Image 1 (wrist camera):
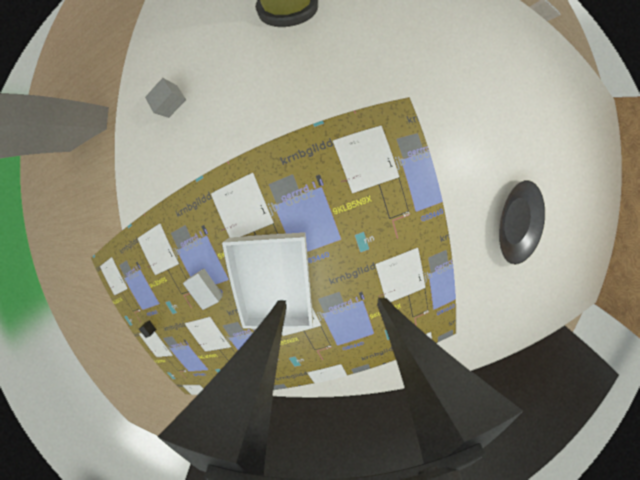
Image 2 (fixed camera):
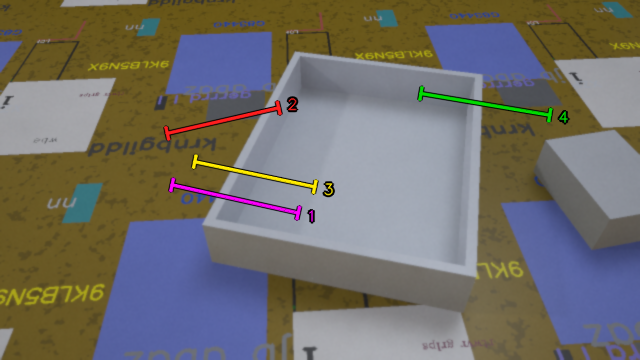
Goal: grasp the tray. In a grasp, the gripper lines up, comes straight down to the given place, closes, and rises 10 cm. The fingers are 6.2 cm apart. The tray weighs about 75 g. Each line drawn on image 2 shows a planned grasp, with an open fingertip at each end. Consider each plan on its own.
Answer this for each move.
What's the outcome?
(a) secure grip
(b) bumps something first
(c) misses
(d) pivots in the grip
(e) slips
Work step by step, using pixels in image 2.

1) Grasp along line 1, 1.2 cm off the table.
Open fingertips: (172, 184) and (298, 212)
Way in: clear.
The fingers overlap it by 1.3 cm from their tips.
Width at the pads: 0.3 cm
Once gripped, the pads press on it head-on.
Weight: about 75 g
Center of mass: (362, 164), 6.5 cm horizontally from the middle of where it's gripped
The pads can hold that.
Answer: a

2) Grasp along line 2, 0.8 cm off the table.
Open fingertips: (167, 133) and (278, 107)
Way in: a finger hits the tray at (285, 84).
Answer: b

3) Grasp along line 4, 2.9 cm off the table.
Open fingertips: (420, 93) and (549, 115)
Way in: clear.
Between the pads: nothing. They close 0.4 cm short of it.
Answer: c
